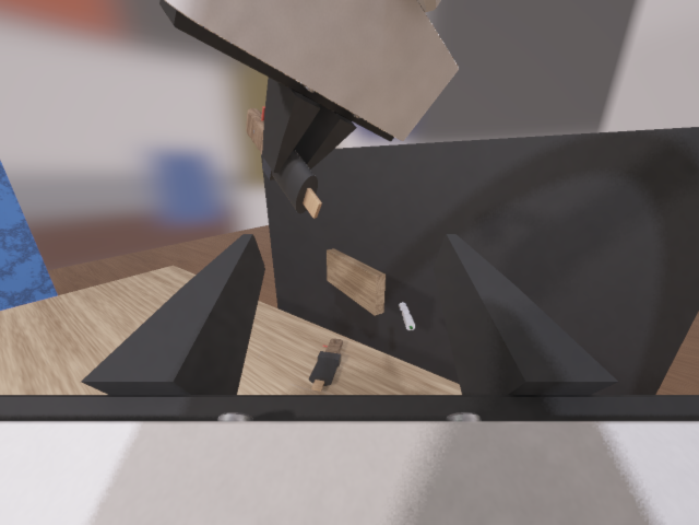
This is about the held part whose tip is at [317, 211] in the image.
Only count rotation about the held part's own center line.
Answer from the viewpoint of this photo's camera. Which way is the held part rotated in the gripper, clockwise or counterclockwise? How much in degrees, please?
counterclockwise, 16 degrees
